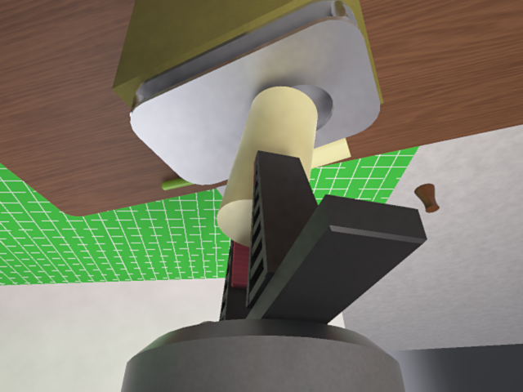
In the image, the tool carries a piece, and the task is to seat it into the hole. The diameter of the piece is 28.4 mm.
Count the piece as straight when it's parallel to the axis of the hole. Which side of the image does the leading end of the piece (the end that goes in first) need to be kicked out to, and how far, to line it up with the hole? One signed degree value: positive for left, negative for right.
13.2°
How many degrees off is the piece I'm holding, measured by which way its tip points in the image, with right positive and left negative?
13.2°
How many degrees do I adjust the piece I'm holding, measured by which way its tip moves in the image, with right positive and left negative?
-13.2°
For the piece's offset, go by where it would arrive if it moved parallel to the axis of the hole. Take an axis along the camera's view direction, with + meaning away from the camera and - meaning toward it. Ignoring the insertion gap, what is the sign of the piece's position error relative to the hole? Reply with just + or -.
-
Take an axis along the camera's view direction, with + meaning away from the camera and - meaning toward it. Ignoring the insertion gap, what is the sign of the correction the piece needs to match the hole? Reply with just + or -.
+
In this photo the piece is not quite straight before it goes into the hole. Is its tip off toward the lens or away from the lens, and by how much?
Away from the lens, 5.6°
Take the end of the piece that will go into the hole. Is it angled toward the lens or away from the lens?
Away from the lens
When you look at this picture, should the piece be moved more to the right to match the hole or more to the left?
right
